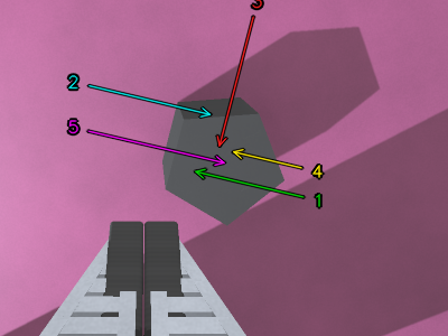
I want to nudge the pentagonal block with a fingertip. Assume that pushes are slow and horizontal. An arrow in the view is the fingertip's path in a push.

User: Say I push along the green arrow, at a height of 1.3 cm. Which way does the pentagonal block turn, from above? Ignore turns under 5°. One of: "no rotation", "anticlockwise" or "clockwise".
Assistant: clockwise
